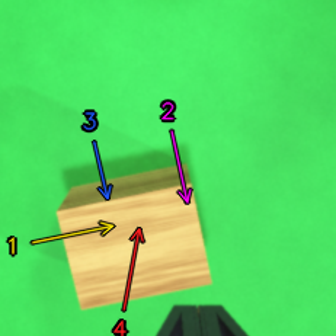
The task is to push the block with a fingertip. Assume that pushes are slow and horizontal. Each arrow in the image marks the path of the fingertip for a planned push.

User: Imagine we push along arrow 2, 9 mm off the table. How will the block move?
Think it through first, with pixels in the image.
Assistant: The push goes from [171, 130] to [187, 202].
In the image, it goes mostly down.
The center of mass is at [137, 232]. Projected to the push's height, it's at [138, 223].
The push's line passes right of the center of mass.
Pushing down, right of the center of mass, turns it clockwise.
Answer: It slides, and turns clockwise by about 25° (seen from above).
